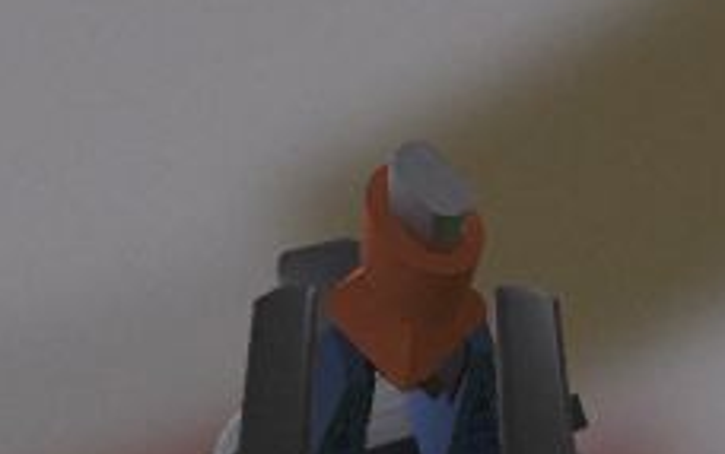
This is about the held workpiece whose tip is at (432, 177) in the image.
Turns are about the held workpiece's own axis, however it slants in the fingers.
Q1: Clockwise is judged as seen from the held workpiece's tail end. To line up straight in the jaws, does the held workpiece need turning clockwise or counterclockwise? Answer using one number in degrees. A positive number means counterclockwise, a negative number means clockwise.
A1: 27
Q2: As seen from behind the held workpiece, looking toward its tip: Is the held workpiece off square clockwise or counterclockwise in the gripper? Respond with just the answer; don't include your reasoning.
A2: clockwise
